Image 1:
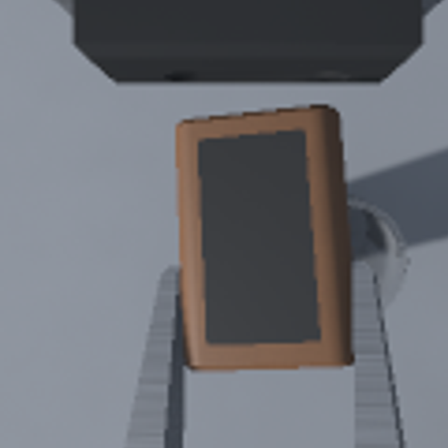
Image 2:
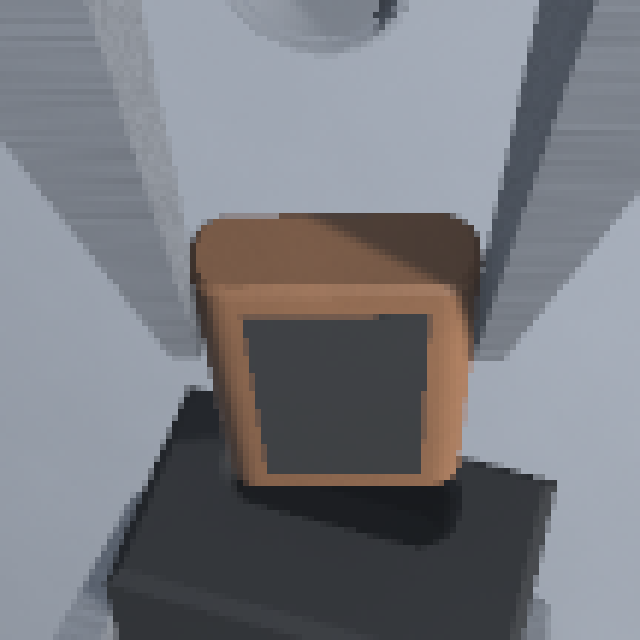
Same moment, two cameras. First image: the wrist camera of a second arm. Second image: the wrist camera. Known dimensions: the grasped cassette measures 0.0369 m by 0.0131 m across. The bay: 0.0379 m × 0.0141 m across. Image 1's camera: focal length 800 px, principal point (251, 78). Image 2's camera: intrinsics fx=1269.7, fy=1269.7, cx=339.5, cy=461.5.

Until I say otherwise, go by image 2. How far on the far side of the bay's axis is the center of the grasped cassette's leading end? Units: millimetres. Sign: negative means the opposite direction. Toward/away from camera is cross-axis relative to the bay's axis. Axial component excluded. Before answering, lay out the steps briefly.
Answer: Image 2: leading end at (344, 453), bay at (341, 481)
Image 1: leading end at (256, 116), bay at (256, 78)
Let g be the gap along the axis, d the offset away from image 2's camera, and s the offset to the right in image 2
s ≈ 0.0 mm
In image 2 it looks 4.6 mm out along the axis: 0.52 g + 0.85 d = 4.6
In image 1 it looks 8.5 mm out along the axis: 0.99 g + 0.15 d + 0.03 s = 8.5
Solving: g = 8.6 mm, d = 0.2 mm
=> 0.2

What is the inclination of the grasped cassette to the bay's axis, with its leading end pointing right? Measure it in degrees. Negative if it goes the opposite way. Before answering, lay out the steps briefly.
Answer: Leading end at (344, 453)
50 mm back along its center line: (334, 262)
If it were straight, that would be at (366, 243)
The difference has a component of 29.4 px left
At about 7.85 px/mm, that's 29.4 / 7.85 = 3.7 mm
Its tail end leans asin(3.7 / 50) = 4° that way, so its leading end points right
=> 4

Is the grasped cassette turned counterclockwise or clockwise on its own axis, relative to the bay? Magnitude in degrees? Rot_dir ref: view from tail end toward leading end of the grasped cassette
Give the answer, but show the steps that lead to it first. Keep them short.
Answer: Across its leading end, its midline runs from (237, 454) to (452, 452)
Matched to the bay, that would run from (242, 429) to (449, 477)
So it's rolled about 15° counterclockwise
=> 15 degrees counterclockwise

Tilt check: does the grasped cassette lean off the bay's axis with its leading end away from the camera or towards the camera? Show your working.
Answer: Leading end at (344, 453)
50 mm back along its center line: (334, 262)
If it were straight, that would be at (366, 243)
The difference has a component of 21.0 px towards the camera
At about 5.93 px/mm, that's 21.0 / 5.93 = 3.5 mm
Its tail end leans asin(3.5 / 50) = 4° that way, so its leading end points away from the camera
=> Away
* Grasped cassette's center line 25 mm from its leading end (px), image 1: (263, 230)
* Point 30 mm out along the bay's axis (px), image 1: (256, 214)
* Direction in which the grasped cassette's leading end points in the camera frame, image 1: [-0.06, -0.97, 0.23]
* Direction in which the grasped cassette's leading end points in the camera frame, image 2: [0.03, 0.48, 0.88]
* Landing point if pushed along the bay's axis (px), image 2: (341, 480)
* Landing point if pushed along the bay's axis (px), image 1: (256, 78)
